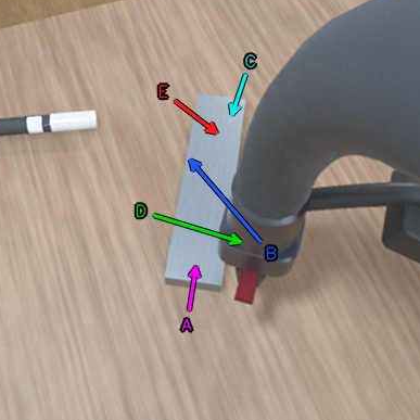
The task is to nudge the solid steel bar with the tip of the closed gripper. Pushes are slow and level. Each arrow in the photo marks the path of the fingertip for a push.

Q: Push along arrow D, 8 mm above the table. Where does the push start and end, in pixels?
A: From (154, 215) to (240, 241)

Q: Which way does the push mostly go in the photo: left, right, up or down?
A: right

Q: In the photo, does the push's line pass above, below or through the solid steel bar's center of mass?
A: Below it

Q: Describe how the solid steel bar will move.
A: It slides, and turns counterclockwise by about 35° (seen from above).
